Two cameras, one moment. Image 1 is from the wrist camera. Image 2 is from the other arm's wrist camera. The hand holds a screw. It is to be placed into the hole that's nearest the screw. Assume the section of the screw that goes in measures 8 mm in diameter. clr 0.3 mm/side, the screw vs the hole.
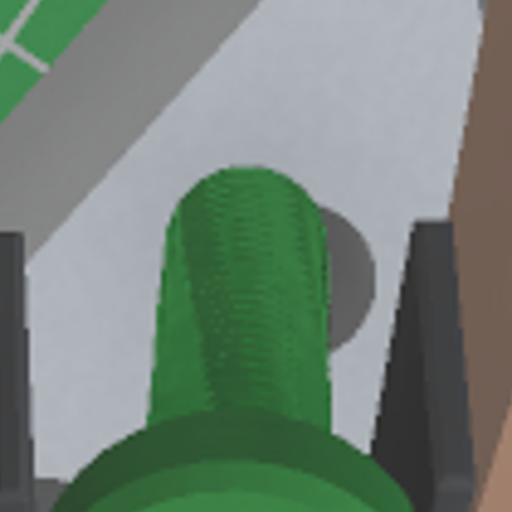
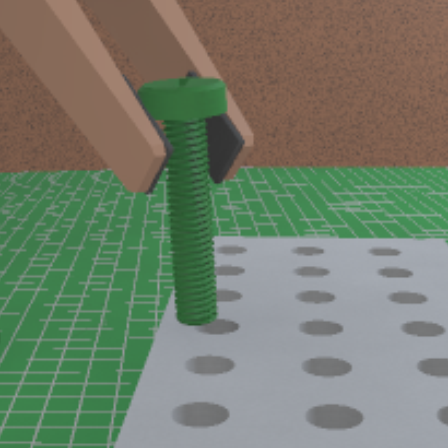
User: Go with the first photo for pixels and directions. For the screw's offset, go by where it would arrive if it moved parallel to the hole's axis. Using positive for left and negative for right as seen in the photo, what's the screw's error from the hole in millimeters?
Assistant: +1.6 mm
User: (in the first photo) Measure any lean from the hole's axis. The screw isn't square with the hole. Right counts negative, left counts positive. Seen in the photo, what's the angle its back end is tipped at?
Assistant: 5°
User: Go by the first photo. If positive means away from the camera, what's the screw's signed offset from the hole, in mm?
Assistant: -3.3 mm
